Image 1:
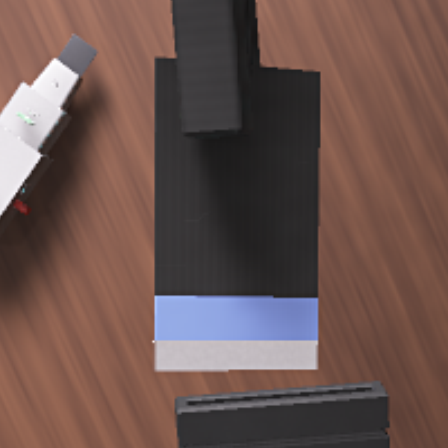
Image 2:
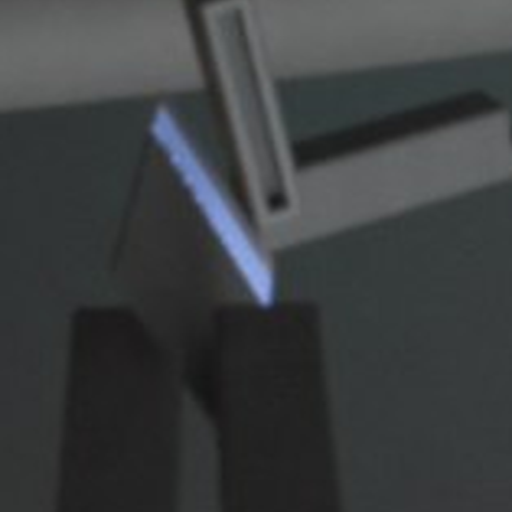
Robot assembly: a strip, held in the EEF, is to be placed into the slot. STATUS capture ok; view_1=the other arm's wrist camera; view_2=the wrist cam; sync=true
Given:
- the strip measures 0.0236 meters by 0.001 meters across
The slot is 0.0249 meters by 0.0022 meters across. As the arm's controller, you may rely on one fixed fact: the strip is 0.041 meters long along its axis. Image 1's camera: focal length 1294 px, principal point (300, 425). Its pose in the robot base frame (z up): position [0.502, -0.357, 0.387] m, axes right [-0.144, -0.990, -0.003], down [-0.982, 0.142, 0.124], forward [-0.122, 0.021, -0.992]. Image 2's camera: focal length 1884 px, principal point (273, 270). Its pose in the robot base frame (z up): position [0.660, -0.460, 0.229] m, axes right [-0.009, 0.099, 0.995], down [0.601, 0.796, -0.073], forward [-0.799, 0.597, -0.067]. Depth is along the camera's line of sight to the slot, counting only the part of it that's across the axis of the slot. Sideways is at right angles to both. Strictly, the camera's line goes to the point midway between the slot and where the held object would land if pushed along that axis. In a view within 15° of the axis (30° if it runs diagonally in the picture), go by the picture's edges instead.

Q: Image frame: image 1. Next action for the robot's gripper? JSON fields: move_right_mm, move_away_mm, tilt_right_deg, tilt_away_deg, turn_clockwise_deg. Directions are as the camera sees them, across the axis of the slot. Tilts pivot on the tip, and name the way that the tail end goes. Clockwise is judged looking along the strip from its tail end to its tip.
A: {"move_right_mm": 5.7, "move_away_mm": -5.6, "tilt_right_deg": -4, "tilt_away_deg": -15, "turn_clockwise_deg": 16}
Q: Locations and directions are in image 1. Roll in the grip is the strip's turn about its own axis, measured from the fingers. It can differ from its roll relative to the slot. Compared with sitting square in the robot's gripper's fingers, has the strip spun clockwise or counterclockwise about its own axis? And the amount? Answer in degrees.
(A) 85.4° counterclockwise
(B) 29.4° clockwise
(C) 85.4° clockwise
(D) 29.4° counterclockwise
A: D
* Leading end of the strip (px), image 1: (237, 369)
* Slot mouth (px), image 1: (280, 394)
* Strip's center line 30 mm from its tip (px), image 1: (239, 148)
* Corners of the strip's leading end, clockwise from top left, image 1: (154, 370), (313, 368), (316, 369), (156, 370)
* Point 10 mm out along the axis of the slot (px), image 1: (277, 322)
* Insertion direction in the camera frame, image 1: [0.04, 0.94, 0.35]
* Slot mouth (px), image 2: (254, 114)
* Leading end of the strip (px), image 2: (216, 179)
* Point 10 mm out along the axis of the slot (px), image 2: (274, 153)
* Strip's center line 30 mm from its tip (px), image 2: (191, 313)
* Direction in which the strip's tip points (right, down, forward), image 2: [0.05, -0.47, 0.88]
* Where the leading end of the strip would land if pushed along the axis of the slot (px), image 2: (213, 171)
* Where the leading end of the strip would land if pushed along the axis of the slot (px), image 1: (238, 383)
